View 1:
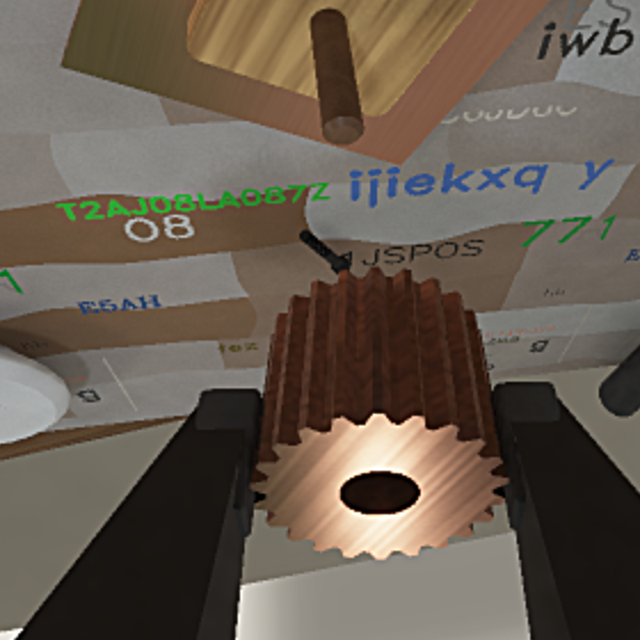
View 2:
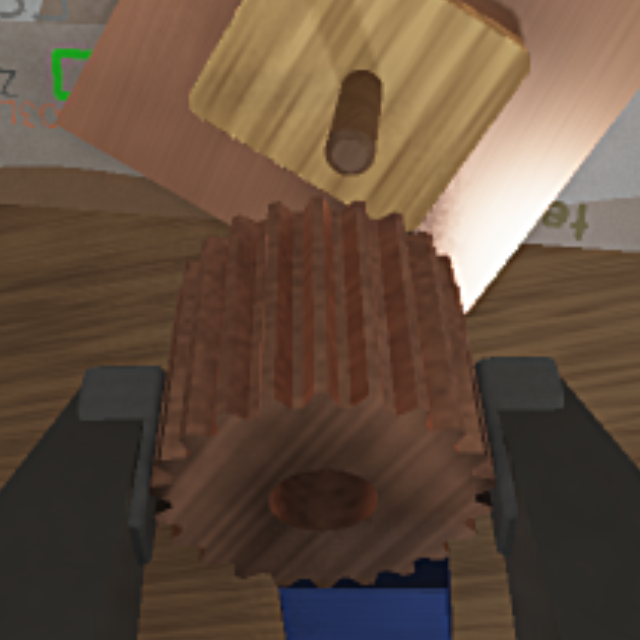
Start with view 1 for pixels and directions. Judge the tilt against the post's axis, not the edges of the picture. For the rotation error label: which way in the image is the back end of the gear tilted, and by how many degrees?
Left, 5°
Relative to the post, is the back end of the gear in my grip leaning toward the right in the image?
No
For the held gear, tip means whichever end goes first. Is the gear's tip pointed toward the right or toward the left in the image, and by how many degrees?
Toward the right, 5°
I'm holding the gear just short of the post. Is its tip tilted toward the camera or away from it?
Away from the camera.
